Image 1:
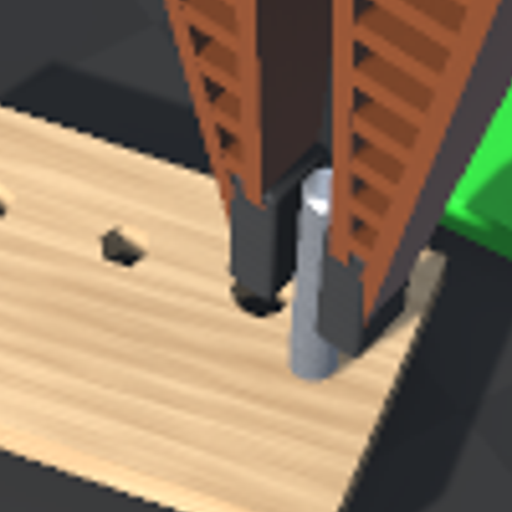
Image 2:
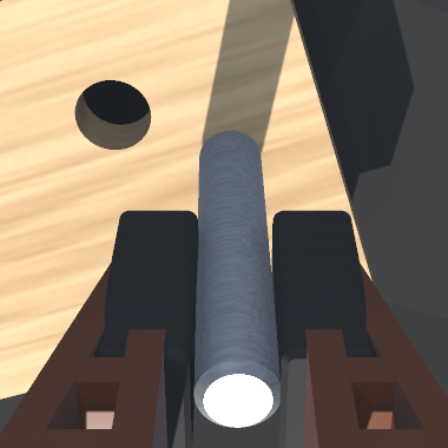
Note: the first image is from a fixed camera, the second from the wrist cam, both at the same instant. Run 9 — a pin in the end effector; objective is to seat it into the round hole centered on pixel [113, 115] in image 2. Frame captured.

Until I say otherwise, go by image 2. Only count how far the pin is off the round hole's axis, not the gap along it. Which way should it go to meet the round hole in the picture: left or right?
Left

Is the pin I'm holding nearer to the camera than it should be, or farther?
It's farther than it should be.

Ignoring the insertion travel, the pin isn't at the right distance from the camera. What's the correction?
Bring it closer to the camera.
